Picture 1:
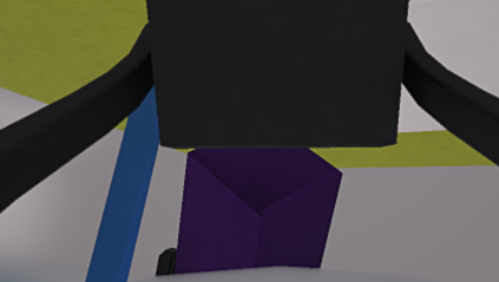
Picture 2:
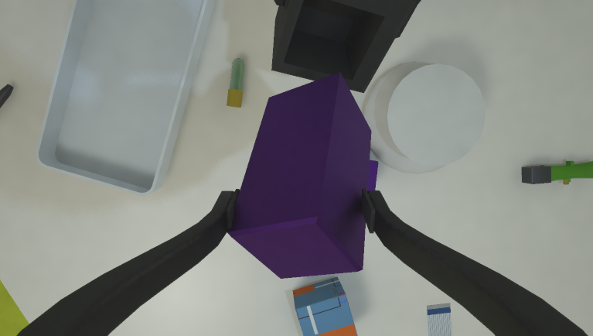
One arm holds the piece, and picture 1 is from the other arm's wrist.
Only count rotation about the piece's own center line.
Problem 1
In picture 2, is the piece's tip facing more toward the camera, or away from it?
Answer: Away
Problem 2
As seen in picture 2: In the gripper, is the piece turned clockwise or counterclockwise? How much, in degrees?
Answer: Counterclockwise, 29 degrees
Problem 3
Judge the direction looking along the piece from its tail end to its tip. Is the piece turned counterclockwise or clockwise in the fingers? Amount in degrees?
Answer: Counterclockwise, 29 degrees
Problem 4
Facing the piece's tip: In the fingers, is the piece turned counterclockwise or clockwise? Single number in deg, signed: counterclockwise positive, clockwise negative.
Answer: -29
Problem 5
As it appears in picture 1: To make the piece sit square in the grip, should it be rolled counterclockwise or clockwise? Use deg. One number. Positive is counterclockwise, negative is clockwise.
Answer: 29
